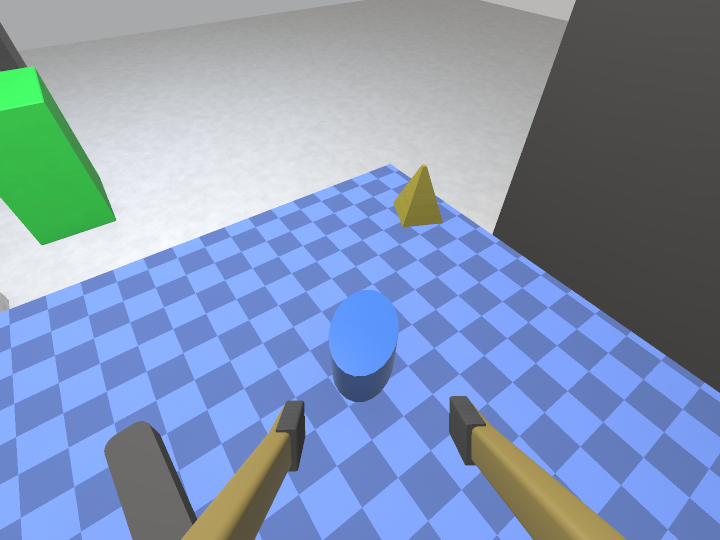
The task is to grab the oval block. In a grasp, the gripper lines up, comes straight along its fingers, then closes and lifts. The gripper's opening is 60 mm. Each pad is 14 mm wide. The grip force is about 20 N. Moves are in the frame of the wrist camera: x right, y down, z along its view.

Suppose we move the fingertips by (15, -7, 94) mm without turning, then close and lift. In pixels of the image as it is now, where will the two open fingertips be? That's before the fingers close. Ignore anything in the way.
(348, 351) and (436, 349)

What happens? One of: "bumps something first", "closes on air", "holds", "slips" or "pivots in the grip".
bumps something first

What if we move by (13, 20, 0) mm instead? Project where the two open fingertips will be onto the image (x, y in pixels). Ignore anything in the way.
(337, 466) and (481, 461)
